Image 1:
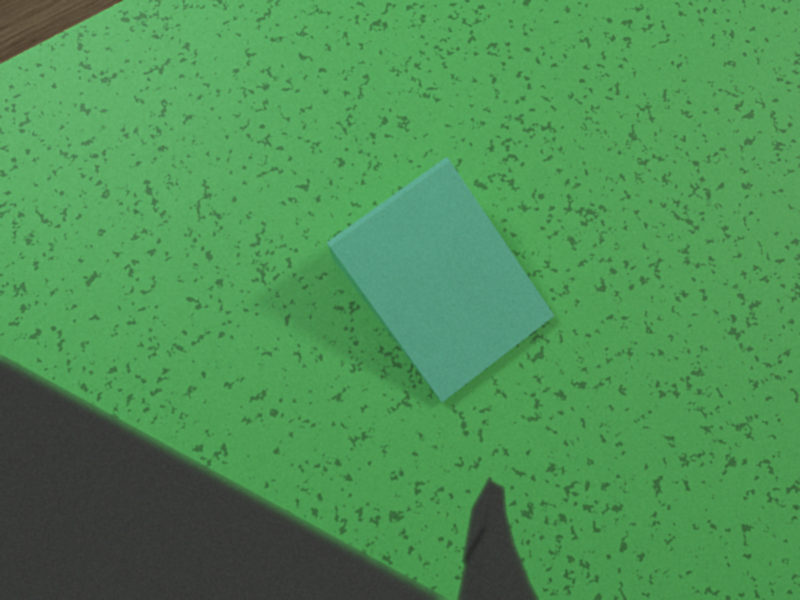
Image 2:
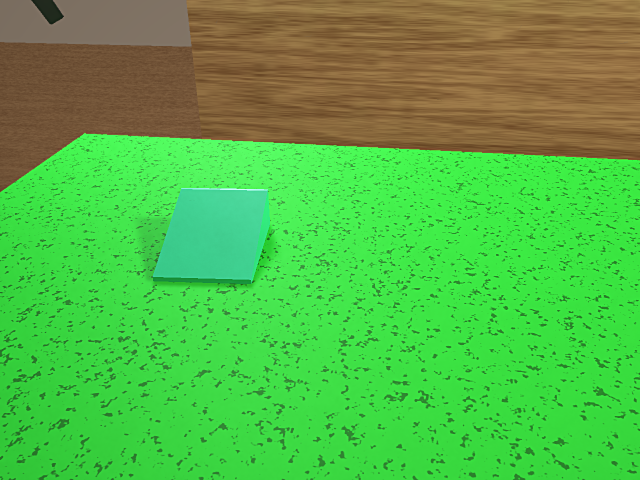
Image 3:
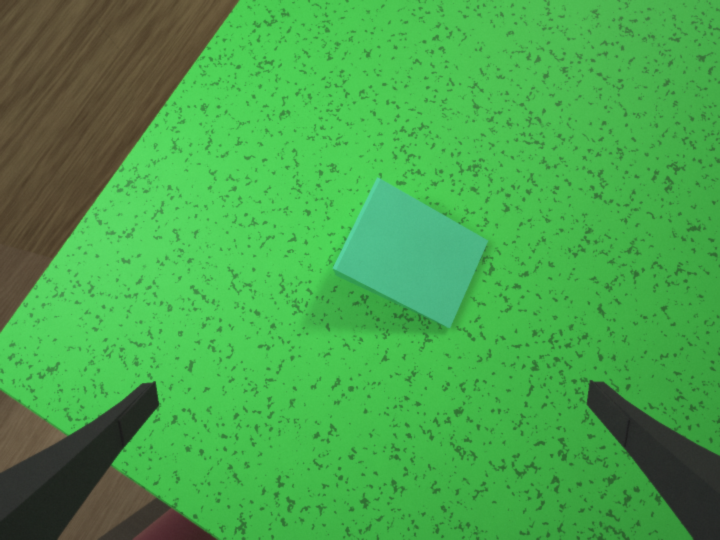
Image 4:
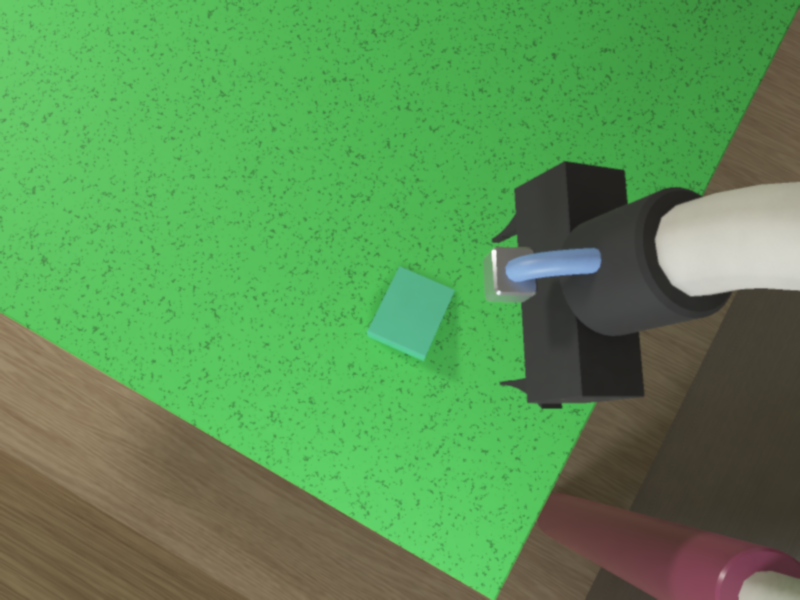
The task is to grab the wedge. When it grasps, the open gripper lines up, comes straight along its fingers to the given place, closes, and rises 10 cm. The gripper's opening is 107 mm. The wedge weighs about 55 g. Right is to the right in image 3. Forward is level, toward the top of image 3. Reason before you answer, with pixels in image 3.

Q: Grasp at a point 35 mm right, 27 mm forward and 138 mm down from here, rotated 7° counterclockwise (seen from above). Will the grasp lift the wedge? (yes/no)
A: Open fingertips: [338, 330] and [526, 305]
Their height above the table: 10 mm
Way in: clear.
Between the pads: nothing. They close 2 mm short of it.
Answer: no
